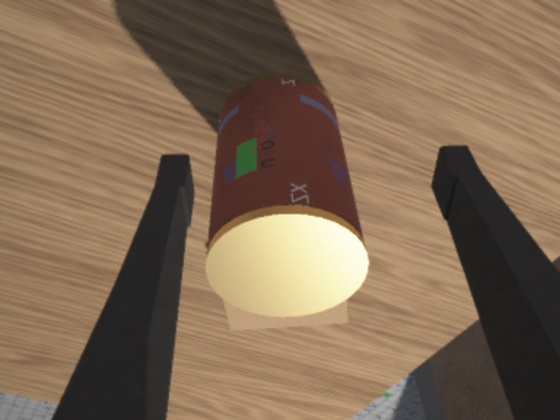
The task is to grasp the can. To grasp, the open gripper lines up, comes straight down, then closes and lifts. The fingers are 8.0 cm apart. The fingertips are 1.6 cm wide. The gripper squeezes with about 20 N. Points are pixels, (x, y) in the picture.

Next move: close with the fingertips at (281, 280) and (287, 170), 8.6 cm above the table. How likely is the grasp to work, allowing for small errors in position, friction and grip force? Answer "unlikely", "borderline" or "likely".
likely
